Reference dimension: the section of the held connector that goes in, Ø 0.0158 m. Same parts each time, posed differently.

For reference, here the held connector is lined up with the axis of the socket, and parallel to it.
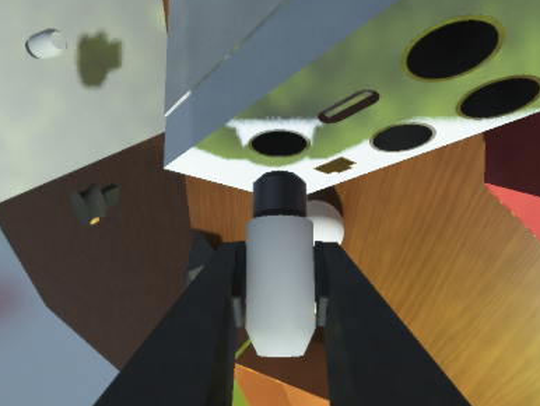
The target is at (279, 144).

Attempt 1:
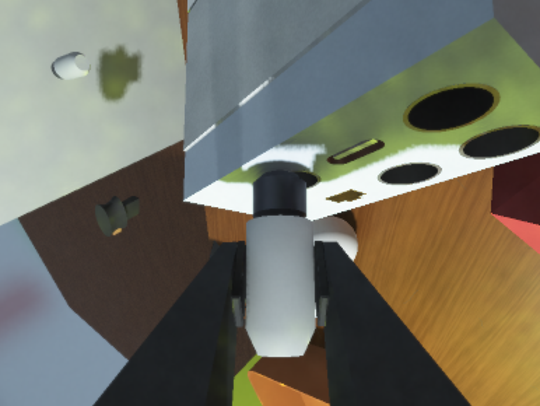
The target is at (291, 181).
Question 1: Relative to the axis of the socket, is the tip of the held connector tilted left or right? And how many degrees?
0 degrees
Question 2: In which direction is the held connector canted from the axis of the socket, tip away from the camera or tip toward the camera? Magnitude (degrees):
0 degrees
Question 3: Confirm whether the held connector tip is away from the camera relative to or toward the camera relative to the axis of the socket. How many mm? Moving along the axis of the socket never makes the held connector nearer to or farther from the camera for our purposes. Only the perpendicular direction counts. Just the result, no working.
8.0 mm toward
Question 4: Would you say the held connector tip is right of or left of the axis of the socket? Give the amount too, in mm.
3.7 mm left

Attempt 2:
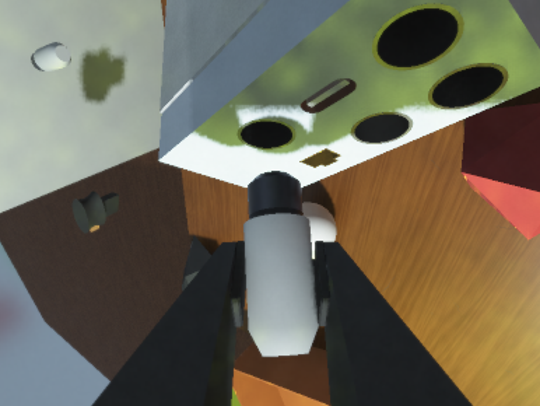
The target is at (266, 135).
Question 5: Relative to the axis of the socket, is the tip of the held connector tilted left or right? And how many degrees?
3 degrees left
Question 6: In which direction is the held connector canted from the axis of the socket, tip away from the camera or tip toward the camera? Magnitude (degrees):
0 degrees
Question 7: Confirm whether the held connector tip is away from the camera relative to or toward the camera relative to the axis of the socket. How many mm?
4.5 mm toward
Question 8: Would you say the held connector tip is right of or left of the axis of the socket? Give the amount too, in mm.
2.1 mm right

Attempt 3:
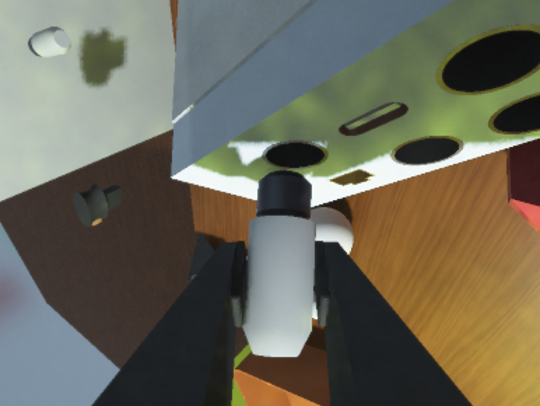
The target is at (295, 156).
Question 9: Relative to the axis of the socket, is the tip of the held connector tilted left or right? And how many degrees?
3 degrees right
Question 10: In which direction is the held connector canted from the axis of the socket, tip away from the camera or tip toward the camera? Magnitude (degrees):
0 degrees
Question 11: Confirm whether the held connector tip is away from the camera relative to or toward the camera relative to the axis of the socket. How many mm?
5.3 mm away
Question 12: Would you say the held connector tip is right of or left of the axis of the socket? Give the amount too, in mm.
2.7 mm left

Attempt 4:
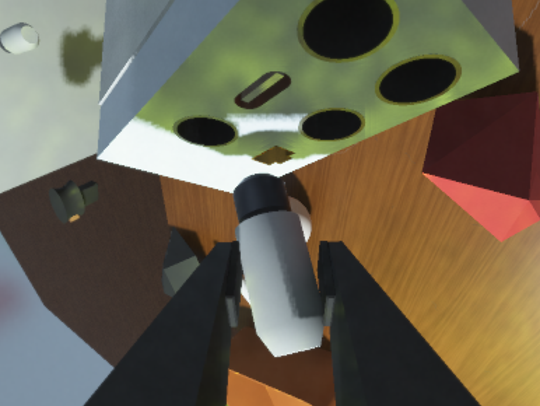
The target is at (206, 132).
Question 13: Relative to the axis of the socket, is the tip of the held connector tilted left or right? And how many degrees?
12 degrees left
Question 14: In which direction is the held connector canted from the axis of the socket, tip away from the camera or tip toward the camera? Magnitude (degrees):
8 degrees away
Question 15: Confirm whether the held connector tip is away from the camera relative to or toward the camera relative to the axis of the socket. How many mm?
4.8 mm away
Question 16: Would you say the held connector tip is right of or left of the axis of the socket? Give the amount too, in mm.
14.9 mm right

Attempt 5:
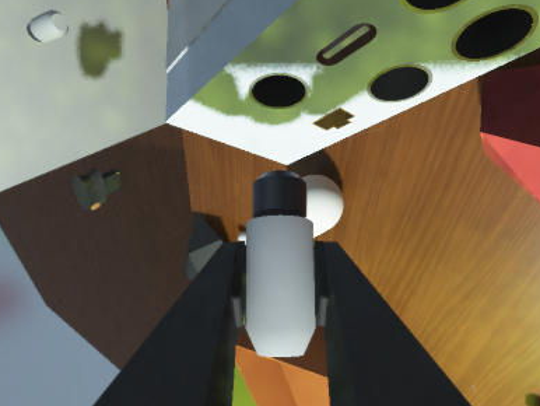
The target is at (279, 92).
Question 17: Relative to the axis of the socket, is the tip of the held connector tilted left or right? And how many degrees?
0 degrees
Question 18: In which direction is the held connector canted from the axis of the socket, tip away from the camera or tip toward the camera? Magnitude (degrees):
0 degrees
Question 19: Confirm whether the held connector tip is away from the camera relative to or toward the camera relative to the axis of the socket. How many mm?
0.3 mm away
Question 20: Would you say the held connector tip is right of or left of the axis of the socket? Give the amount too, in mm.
0.0 mm

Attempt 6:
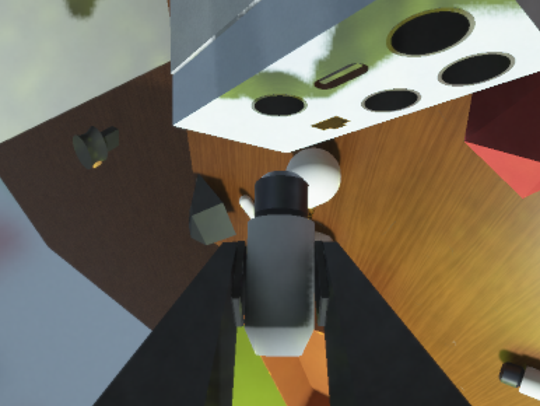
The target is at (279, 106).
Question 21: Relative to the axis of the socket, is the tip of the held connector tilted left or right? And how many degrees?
1 degree right
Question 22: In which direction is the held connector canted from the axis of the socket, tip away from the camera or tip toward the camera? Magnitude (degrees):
10 degrees away
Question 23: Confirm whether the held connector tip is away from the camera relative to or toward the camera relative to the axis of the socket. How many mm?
12.5 mm toward
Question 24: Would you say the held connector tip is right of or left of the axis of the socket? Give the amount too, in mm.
0.7 mm right

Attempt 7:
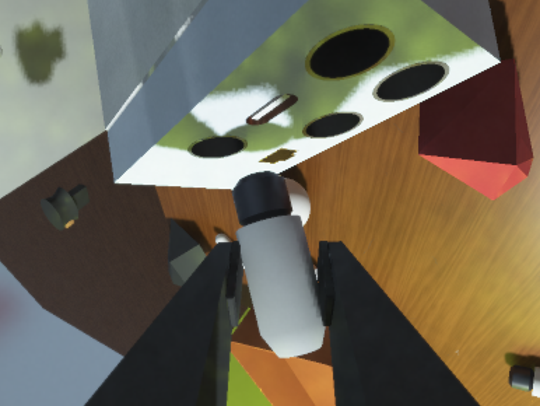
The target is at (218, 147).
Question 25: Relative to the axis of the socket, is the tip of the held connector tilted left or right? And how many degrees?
5 degrees left
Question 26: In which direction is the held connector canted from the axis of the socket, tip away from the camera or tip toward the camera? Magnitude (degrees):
1 degree away
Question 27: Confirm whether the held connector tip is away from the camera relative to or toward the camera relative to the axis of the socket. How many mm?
7.5 mm toward
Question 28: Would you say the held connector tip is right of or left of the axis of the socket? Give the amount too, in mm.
9.8 mm right
